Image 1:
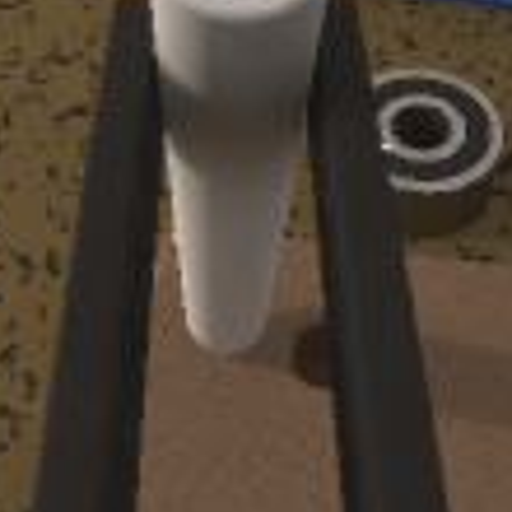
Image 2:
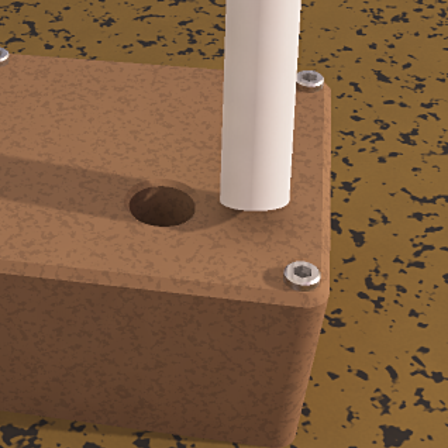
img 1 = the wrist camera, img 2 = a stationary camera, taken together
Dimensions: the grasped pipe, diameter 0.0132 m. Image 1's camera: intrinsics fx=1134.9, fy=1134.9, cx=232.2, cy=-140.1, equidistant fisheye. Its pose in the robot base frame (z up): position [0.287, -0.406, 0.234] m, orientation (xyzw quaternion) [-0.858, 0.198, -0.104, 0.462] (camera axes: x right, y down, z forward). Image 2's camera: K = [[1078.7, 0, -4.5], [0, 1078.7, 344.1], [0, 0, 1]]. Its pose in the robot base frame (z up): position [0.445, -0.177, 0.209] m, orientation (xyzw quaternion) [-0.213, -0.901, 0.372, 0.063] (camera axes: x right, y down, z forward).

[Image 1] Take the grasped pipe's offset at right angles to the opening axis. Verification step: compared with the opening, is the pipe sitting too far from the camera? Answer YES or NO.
YES

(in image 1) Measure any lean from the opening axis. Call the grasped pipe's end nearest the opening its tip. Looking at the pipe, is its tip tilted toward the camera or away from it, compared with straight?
away

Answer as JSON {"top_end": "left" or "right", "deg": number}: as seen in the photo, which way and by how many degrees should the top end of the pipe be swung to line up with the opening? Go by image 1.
{"top_end": "left", "deg": 2}
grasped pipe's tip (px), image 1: (226, 314)
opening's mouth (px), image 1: (331, 352)
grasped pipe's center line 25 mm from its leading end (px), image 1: (227, 277)
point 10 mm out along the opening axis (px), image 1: (335, 320)
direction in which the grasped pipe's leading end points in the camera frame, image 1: [-0.01, 0.58, 0.81]
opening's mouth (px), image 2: (162, 202)
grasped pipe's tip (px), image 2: (254, 200)
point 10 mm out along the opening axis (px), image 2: (165, 161)
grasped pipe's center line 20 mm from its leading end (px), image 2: (258, 98)
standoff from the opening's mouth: 3.9 mm
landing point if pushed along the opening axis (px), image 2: (251, 216)
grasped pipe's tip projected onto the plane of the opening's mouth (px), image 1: (226, 327)
